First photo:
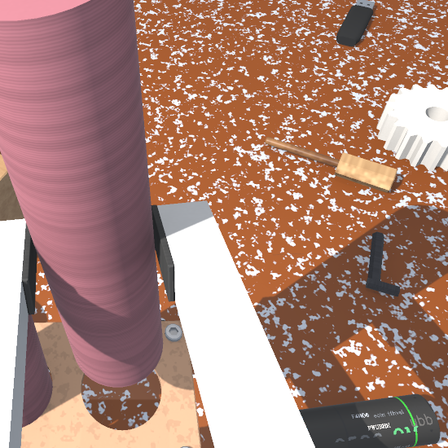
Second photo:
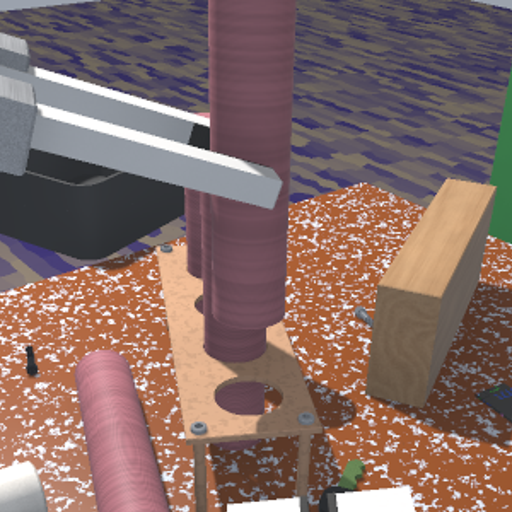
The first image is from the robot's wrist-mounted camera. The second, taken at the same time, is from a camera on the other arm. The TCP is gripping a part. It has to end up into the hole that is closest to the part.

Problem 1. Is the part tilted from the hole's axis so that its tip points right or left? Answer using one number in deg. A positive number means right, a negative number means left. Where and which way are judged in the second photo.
0
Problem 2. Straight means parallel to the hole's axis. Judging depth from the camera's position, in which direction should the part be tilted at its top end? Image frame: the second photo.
Toward the camera's position
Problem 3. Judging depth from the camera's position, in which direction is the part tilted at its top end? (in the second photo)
Away from the camera's position
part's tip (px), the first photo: [117, 341]
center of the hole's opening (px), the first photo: [120, 387]
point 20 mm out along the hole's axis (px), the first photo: [119, 365]
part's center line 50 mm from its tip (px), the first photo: [97, 253]
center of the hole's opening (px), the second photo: [248, 395]
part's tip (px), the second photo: [248, 312]
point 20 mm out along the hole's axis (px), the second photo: [249, 354]
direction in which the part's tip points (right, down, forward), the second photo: [-0.03, 0.84, 0.54]
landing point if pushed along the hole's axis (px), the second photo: [247, 395]
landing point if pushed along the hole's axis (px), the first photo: [120, 388]
